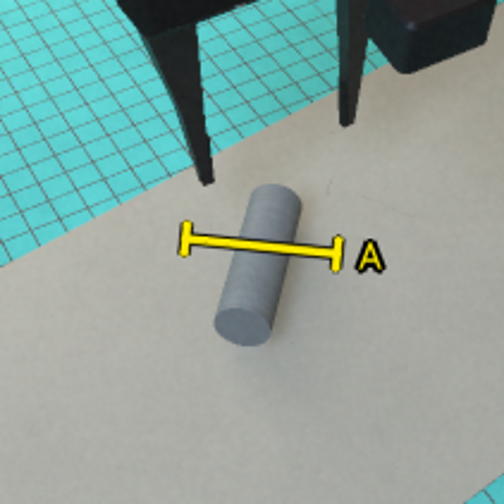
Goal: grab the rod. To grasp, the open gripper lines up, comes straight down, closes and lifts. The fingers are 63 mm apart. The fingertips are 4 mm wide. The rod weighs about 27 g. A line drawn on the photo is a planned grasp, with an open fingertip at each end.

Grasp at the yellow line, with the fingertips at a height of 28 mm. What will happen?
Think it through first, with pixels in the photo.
Open fingertips: (185, 238) and (337, 253)
Way in: clear.
Between the pads: nothing. They close 5 mm short of it.
Answer: The fingers miss it, and close on air.
